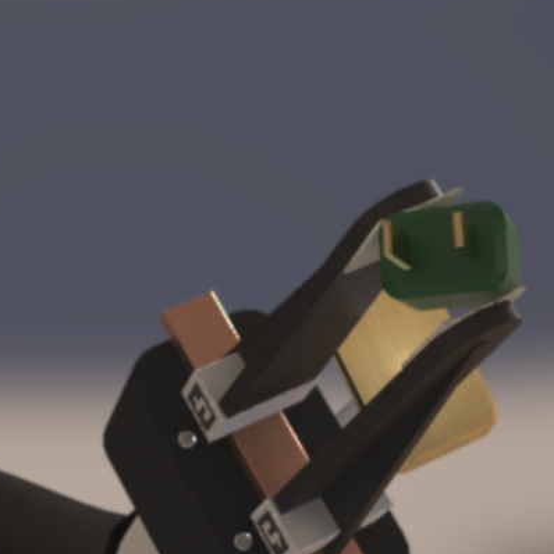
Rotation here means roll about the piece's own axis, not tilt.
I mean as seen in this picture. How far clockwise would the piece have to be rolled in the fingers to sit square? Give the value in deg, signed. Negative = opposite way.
-27

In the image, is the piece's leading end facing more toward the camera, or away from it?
toward
